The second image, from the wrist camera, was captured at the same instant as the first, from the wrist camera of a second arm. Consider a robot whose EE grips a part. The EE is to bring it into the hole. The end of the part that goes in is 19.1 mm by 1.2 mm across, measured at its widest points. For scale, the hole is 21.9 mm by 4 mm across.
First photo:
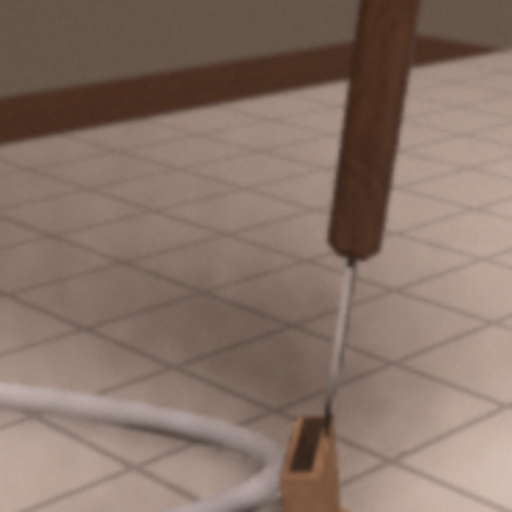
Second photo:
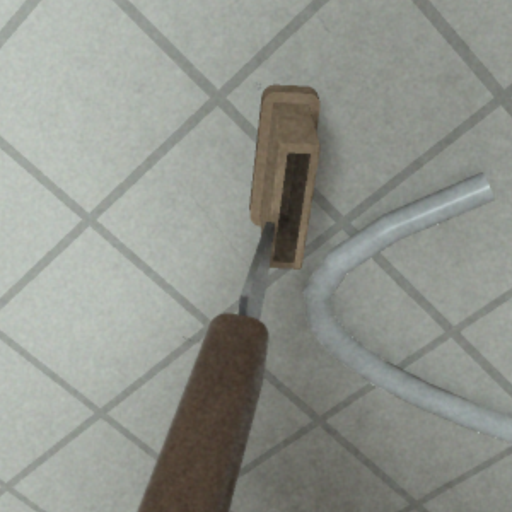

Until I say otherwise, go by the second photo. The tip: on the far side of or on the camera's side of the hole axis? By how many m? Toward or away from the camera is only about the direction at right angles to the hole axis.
far side, 0.007 m
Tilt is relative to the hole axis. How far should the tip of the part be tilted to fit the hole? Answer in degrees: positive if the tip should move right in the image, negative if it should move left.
-11°
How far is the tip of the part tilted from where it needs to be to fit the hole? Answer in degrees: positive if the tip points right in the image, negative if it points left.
+11°
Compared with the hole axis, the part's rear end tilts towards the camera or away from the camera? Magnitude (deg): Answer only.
towards, 3°
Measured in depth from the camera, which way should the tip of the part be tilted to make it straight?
Toward the camera
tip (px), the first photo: [328, 422]
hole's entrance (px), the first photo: [307, 443]
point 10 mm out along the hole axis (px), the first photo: [303, 393]
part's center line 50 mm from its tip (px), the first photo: [367, 158]
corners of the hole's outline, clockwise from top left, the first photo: [303, 417], [325, 417], [311, 472], [288, 472]
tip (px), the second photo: [270, 249]
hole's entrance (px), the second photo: [291, 210]
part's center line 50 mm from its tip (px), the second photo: [218, 410]
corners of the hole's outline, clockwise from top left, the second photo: [287, 152], [310, 153], [294, 263], [272, 261]
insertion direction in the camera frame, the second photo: [0.09, -0.55, 0.83]
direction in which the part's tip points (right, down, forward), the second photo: [0.28, -0.52, 0.81]
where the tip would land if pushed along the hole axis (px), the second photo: [269, 249]
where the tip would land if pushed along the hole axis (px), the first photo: [328, 424]
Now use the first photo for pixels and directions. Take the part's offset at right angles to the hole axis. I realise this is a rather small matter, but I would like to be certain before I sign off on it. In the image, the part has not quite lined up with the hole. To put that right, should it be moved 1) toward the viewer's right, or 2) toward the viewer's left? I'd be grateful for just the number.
2
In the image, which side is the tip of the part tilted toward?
Left
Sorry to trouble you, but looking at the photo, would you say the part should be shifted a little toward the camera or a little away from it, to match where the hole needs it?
toward
